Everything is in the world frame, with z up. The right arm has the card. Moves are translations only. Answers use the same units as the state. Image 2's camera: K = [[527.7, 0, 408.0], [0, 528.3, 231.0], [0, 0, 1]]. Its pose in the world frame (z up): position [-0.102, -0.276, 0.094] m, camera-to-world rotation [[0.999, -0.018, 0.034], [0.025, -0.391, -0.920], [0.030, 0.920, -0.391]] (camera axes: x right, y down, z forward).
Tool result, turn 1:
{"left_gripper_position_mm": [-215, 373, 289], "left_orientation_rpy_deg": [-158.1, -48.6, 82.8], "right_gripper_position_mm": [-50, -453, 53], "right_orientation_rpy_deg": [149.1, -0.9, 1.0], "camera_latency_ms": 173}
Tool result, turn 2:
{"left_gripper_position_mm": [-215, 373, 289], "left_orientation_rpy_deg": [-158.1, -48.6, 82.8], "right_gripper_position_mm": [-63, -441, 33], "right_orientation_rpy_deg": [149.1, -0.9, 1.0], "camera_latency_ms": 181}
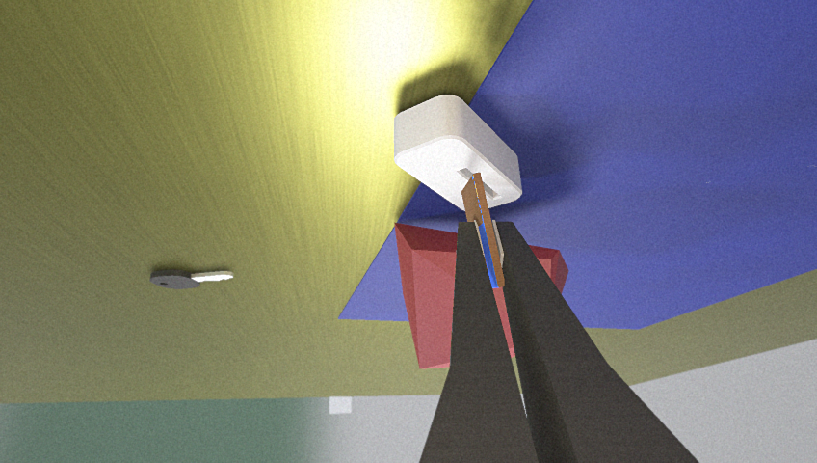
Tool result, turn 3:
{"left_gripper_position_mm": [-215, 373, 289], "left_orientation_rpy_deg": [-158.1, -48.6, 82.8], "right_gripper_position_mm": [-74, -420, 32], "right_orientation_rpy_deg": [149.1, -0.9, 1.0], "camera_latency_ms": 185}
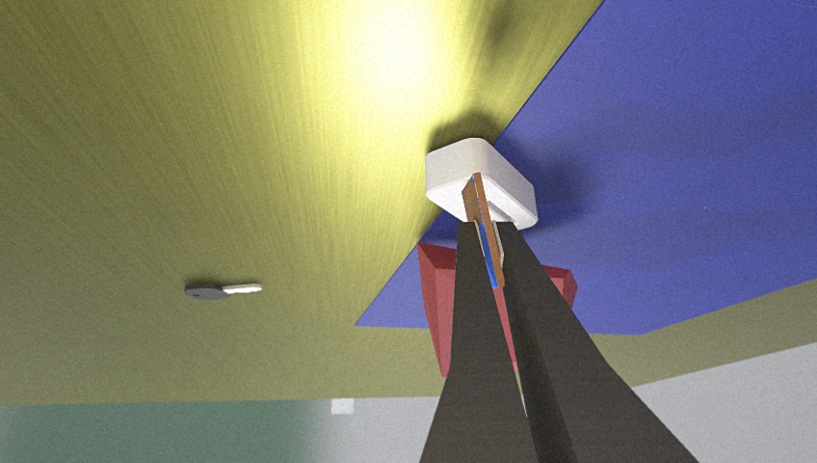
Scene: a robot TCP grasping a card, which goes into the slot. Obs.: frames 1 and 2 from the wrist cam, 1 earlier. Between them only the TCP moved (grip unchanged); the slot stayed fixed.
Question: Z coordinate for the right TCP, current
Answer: 32 mm
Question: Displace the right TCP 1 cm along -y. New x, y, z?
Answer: [-74, -430, 32]
